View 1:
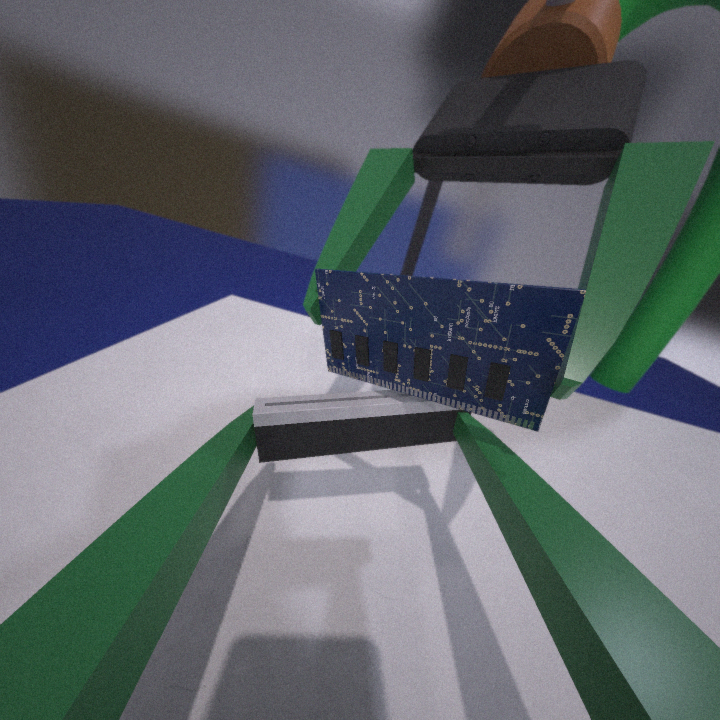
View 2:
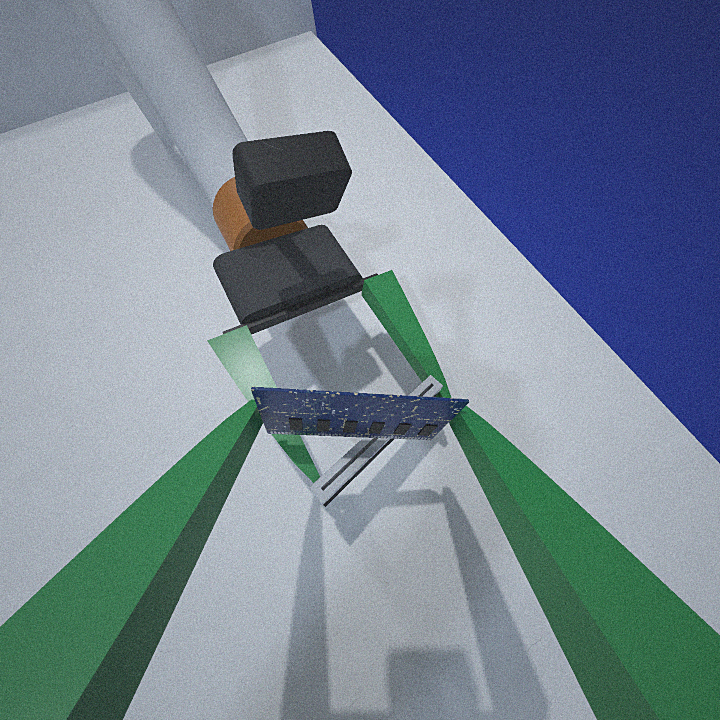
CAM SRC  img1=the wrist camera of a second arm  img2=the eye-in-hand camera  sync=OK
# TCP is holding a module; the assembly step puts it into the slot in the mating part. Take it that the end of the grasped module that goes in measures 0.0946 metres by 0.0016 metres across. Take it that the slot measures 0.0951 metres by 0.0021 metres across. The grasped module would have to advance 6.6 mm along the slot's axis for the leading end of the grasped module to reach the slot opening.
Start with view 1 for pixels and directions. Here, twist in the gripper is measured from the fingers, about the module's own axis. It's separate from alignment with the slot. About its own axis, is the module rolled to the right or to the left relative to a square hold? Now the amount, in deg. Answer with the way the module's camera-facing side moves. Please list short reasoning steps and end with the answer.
Across its leading end, its midline runs from x=332, y=371 to x=530, y=428
Square in the fingers, that would run from x=332, y=371 to x=530, y=429
So it's rolled about 0°
=> 0 degrees
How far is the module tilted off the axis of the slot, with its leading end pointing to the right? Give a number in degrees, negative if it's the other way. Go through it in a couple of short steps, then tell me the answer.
Leading end at x=414, y=395
50 mm back along its center line: x=420, y=281
If it were straight, that would be at x=437, y=281
The difference has a component of 16.8 px to the left
At about 2.86 px/mm, that's 16.8 / 2.86 = 5.9 mm
Its back end leans asin(5.9 / 50) = 7° that way, so its leading end points to the right
=> 7
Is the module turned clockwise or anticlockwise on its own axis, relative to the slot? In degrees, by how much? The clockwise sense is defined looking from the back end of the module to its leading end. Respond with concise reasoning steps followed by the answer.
Across its leading end, its midline runs from x=332, y=371 to x=530, y=428
Matched to the slot, that would run from x=313, y=413 to x=506, y=379
So it's rolled about 43° clockwise
=> 43 degrees clockwise
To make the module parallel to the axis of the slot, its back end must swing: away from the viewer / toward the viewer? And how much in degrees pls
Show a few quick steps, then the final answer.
If it were straight, the module would be seen about 56° from end-on
It's seen about 54° from end-on
Its back end leans 56 - 54 = 2° toward the viewer, so its leading end points away from the viewer
=> 2 degrees away
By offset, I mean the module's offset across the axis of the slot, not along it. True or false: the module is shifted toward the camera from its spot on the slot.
True
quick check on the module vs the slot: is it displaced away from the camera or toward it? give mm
toward the camera, 2.3 mm
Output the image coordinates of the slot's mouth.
x=371, y=397
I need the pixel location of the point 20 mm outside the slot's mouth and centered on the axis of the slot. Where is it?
x=375, y=360
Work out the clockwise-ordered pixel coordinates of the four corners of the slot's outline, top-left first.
x=269, y=402, x=458, y=390, x=460, y=392, x=269, y=405
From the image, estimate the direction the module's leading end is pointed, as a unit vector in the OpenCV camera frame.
[0.05, 0.87, 0.49]
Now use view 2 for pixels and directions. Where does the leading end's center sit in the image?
x=351, y=435
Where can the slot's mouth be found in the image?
x=382, y=431
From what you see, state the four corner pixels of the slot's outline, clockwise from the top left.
x=323, y=485, x=429, y=384, x=432, y=386, x=325, y=488
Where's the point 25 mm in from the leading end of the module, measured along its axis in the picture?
x=357, y=418
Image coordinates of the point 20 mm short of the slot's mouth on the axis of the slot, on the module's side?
x=386, y=421
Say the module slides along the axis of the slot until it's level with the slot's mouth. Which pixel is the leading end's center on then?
x=351, y=438
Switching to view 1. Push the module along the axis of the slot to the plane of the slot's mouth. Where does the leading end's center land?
x=412, y=407
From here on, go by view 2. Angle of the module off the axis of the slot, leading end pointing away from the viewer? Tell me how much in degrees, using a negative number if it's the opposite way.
-6
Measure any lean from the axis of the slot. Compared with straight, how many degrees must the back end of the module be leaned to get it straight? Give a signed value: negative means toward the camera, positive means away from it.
-6°
